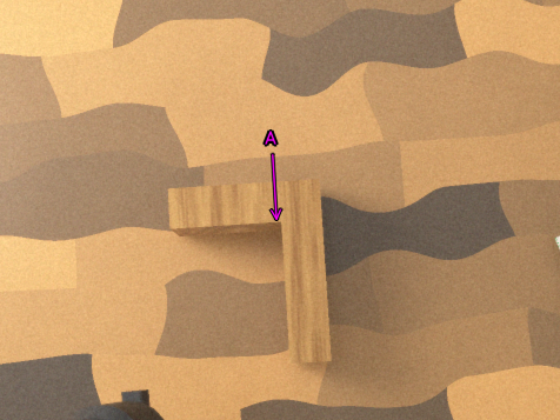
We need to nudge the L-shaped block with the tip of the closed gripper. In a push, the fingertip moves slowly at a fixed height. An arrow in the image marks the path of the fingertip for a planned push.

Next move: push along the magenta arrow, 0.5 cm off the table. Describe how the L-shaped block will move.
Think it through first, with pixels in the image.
The push goes from (272, 154) to (276, 219).
In the image, it goes mostly down.
The center of mass is at (275, 248).
The push's line passes through the center of mass.
Pushing down, through the center of mass, slides it with almost no turn.
Answer: It slides along with almost no turn.
